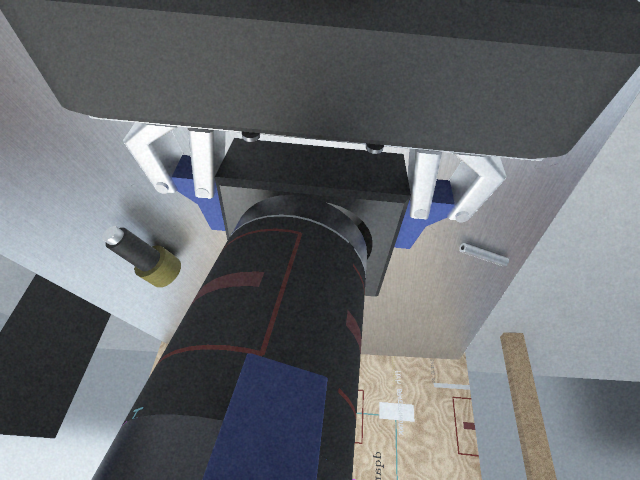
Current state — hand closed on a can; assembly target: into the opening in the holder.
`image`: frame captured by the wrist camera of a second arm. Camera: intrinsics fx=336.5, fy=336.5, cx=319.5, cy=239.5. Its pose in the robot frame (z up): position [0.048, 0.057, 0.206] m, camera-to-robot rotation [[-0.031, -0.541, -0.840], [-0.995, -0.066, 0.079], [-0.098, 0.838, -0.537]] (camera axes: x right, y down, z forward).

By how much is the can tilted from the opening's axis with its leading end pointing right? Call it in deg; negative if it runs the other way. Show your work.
Leading end at (301, 248)
30 mm back along its center line: (279, 321)
If it were straight, that would be at (288, 329)
The difference has a component of 9.9 px left
At about 3.74 px/mm, that's 9.9 / 3.74 = 2.6 mm
Its tail end leans asin(2.6 / 30) = 5° that way, so its leading end points right
Answer: +5
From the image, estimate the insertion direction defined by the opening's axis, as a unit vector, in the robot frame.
[-0.20, 0.03, -0.98]
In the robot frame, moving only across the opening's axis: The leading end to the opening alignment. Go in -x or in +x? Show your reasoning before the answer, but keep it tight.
Move right ≈ 5.2 mm, along [-0.13, -0.99, 0.00]
Move away from the camera ≈ 15.6 mm, along [-0.97, 0.12, 0.20]
x: 5.2 × -0.13 + 15.6 × -0.97 = -15.8 mm
Answer: -x
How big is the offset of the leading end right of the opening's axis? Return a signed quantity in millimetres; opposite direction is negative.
-5.2
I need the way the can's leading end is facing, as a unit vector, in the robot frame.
[-0.30, -0.05, -0.95]
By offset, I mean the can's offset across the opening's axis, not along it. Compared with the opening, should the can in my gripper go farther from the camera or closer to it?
It should go farther from the camera.
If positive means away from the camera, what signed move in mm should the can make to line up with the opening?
+15.6 mm
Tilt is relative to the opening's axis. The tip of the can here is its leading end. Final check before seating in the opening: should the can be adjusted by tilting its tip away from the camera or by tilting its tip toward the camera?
It should be adjusted by tilting its tip 6° toward the camera.
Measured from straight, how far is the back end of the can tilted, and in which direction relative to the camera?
6°, toward the camera
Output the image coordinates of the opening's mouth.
(315, 244)
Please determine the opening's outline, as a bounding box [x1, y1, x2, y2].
[260, 201, 372, 279]
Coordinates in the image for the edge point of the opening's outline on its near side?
(322, 202)
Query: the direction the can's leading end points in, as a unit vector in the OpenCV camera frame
[0.15, -0.63, 0.76]
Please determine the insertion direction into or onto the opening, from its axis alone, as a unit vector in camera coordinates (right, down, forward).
[0.08, -0.72, 0.69]
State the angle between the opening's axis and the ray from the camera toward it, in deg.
47
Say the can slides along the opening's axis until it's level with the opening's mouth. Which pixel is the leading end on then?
(306, 214)
